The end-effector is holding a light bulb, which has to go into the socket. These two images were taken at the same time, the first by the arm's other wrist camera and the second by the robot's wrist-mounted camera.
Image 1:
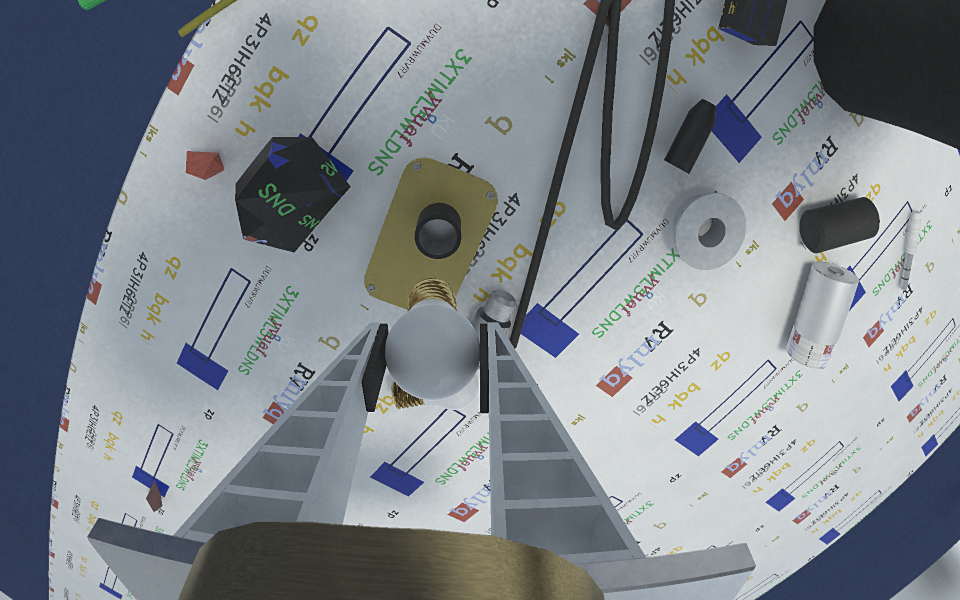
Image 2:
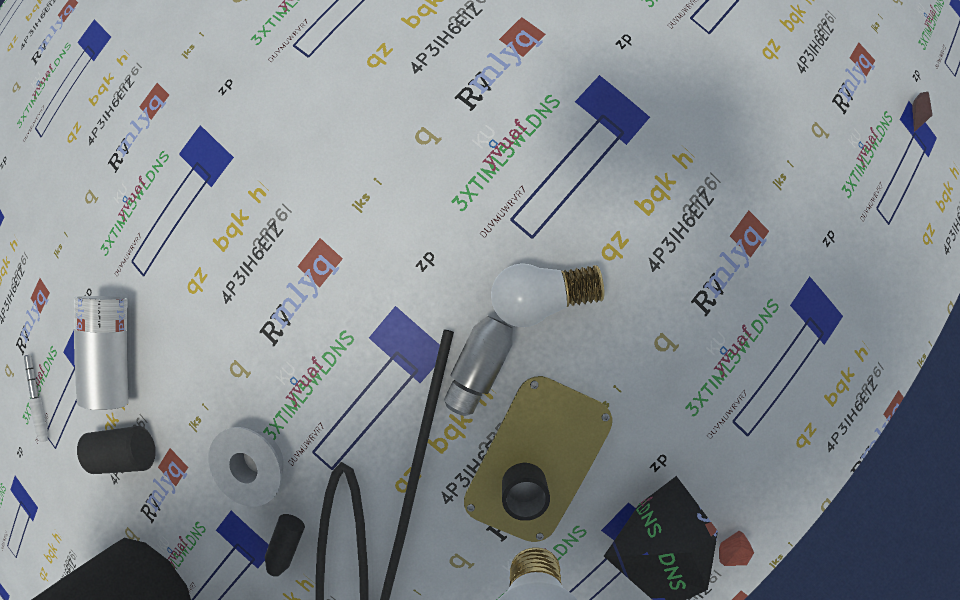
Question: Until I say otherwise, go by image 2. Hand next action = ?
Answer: Swing the light bulb's tail end 3 degrees to the right, pivoting on its leading end. Move the light bulb 0.9 mm away from the viewer. Then guide it straight in.
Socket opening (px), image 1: (437, 237)
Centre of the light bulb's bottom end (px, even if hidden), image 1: (432, 298)
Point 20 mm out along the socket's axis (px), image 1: (436, 253)
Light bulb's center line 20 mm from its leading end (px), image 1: (432, 326)
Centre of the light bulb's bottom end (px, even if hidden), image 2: (534, 566)
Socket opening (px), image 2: (526, 499)
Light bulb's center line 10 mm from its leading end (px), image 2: (535, 582)
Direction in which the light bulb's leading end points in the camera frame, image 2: [0.08, -0.02, 1.00]
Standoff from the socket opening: 60.7 mm
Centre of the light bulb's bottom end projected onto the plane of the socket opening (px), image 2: (526, 497)
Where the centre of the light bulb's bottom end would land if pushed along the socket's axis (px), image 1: (437, 239)

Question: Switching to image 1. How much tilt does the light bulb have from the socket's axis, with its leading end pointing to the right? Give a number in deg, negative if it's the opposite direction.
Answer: -2

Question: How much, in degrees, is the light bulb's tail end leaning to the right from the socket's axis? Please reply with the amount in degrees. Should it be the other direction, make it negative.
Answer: 2

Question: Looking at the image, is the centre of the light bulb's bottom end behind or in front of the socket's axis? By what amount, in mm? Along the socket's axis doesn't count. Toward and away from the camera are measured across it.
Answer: 0.9 mm behind
